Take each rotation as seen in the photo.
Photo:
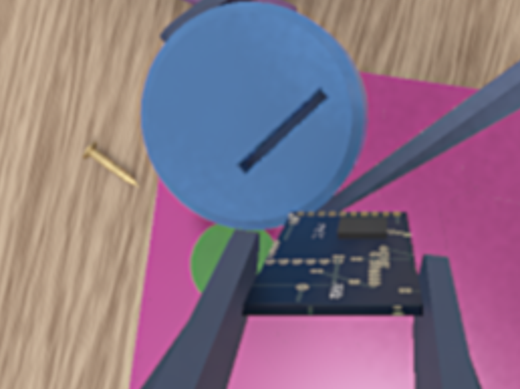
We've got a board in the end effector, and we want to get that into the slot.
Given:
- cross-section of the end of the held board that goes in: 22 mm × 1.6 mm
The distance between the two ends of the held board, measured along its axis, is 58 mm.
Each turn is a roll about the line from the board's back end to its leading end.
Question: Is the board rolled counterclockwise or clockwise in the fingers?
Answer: counterclockwise

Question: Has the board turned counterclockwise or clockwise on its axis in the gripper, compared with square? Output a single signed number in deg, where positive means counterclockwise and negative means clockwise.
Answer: 8
